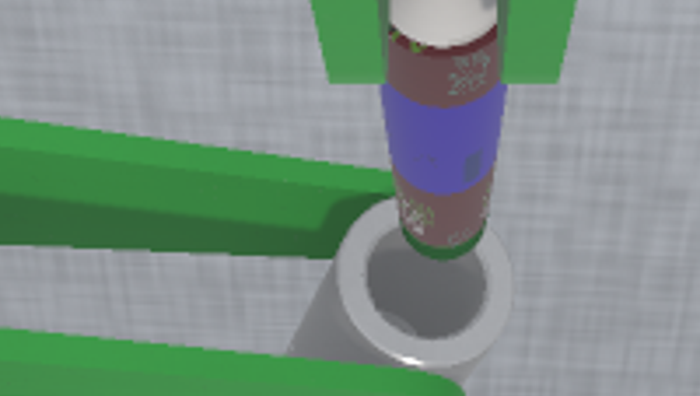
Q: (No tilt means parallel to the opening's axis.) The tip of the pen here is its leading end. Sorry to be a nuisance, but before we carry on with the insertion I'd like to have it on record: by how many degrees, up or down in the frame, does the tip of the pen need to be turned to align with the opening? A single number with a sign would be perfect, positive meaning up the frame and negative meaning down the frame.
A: -16°

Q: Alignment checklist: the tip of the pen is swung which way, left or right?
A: right

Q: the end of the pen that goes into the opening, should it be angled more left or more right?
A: left

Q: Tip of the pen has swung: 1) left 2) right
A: 2

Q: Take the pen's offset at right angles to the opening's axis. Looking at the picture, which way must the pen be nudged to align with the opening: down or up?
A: Down
